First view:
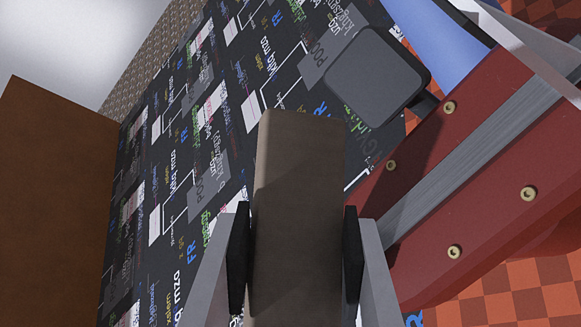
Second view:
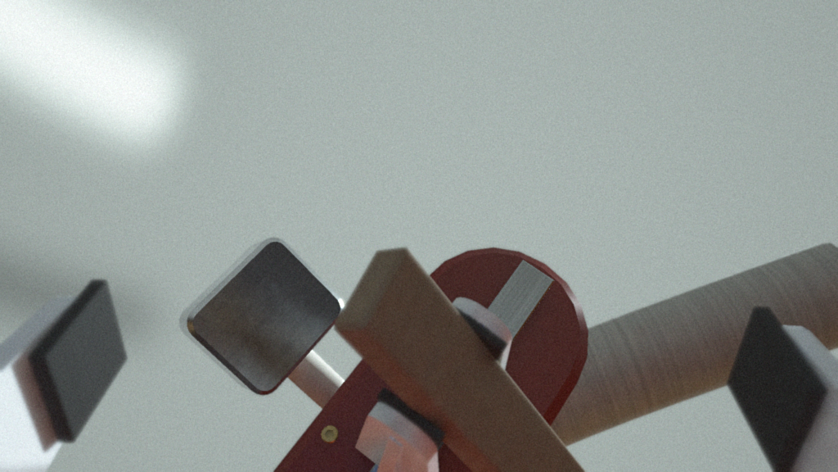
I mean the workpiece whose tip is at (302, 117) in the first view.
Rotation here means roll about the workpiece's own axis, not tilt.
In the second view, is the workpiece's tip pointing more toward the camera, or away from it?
toward
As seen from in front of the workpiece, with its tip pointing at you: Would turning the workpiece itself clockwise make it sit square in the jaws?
yes
